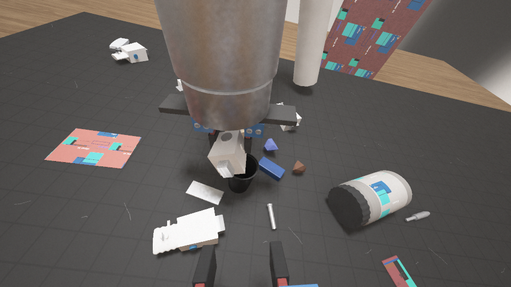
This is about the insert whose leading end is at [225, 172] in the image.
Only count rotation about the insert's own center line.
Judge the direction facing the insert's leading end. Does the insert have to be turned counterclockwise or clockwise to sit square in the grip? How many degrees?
19° clockwise
